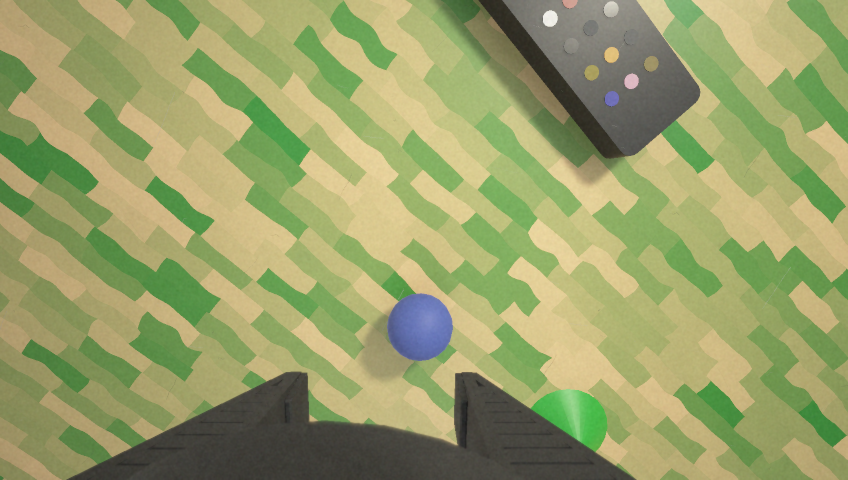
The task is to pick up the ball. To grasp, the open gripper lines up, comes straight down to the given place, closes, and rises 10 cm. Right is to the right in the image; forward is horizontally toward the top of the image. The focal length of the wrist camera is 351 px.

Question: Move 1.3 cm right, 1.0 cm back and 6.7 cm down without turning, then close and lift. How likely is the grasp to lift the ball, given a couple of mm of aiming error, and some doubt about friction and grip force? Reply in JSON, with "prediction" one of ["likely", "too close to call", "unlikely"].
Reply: {"prediction": "unlikely"}

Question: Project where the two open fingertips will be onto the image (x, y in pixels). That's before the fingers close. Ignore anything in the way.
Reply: [376, 335] and [465, 336]

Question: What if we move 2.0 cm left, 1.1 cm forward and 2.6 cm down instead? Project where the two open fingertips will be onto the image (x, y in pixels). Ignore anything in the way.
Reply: [275, 329] and [395, 330]

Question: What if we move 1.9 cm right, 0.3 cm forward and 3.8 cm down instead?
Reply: [382, 334] and [490, 334]

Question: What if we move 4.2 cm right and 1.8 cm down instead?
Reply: [439, 366] and [563, 367]

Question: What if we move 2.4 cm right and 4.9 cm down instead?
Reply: [396, 331] and [495, 331]

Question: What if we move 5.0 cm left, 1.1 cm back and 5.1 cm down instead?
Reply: [232, 353] and [332, 353]

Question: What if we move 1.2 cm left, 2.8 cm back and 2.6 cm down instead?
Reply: [303, 423] and [417, 423]

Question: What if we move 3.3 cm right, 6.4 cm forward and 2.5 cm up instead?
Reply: [412, 186] and [621, 189]

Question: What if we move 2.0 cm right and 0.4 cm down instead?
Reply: [375, 389] and [514, 389]
